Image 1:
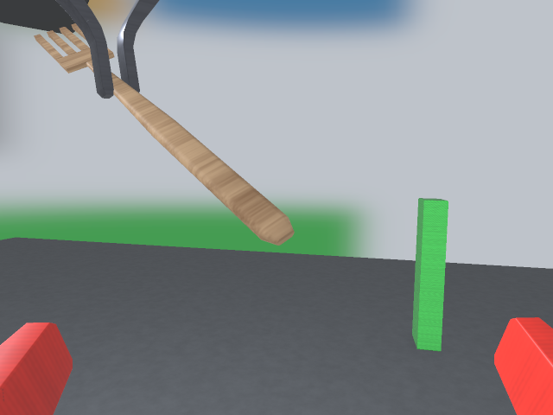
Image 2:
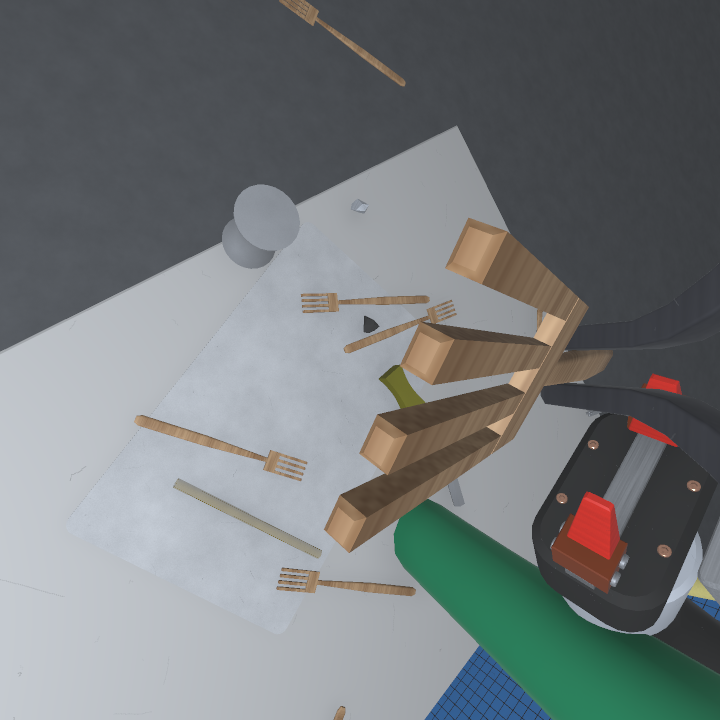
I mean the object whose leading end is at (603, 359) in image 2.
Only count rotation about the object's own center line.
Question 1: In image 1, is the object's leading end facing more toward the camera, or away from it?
Toward

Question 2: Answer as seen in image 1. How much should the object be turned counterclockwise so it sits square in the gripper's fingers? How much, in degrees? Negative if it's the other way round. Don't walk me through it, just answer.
-27

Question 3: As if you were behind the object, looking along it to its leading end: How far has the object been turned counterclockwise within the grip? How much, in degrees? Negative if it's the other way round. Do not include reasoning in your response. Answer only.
-27

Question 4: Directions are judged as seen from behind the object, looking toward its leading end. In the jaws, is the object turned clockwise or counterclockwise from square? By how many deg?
Clockwise, 27°

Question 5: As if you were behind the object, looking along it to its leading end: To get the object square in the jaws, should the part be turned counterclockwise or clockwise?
Counterclockwise
